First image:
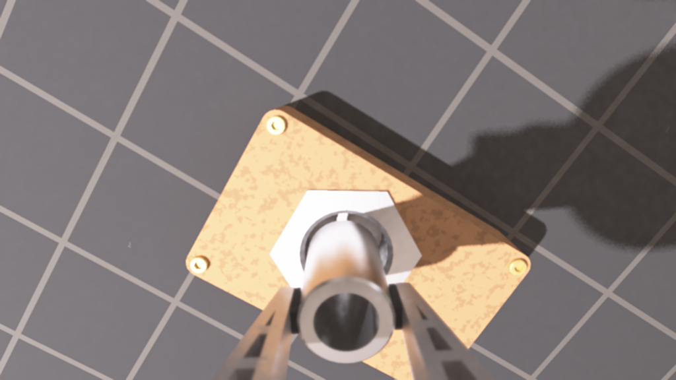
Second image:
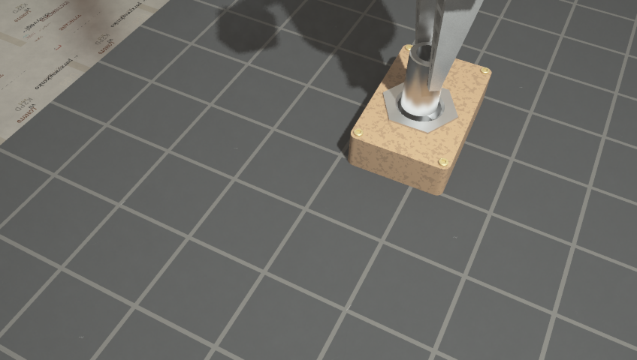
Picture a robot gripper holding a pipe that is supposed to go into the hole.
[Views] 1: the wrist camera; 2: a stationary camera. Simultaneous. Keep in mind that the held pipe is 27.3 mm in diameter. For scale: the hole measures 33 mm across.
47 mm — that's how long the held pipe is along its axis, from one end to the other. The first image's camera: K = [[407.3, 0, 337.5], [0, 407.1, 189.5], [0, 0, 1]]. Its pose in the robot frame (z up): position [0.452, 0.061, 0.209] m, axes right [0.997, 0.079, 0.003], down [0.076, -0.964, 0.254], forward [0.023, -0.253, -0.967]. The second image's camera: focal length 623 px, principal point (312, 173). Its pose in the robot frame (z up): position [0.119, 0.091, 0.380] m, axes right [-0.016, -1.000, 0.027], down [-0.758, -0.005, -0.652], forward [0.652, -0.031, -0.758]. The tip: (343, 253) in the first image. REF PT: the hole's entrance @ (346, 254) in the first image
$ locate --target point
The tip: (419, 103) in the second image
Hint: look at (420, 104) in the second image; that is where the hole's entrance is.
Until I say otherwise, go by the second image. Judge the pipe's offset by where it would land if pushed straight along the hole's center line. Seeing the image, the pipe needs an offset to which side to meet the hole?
The right
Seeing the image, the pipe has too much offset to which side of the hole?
The left
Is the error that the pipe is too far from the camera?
No
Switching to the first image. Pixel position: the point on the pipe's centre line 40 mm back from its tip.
(345, 309)
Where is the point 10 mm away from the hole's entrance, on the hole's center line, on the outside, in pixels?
(346, 265)
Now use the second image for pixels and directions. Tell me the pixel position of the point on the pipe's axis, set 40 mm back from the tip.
(427, 61)
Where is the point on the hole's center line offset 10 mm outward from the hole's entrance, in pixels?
(422, 94)
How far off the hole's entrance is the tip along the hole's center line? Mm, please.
1.9 mm
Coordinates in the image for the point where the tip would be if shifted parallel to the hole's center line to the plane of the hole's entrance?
(418, 105)
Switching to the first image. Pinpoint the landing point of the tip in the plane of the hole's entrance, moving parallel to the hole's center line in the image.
(343, 251)
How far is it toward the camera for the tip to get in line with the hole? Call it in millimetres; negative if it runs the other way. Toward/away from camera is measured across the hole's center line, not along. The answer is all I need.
-1.3
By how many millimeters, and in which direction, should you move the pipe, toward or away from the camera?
1.3 mm away from the camera
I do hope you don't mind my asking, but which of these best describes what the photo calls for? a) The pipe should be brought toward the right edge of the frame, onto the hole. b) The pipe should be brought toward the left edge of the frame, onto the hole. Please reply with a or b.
a
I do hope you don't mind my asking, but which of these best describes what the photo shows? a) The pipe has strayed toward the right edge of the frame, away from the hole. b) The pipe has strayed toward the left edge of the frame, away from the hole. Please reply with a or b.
b
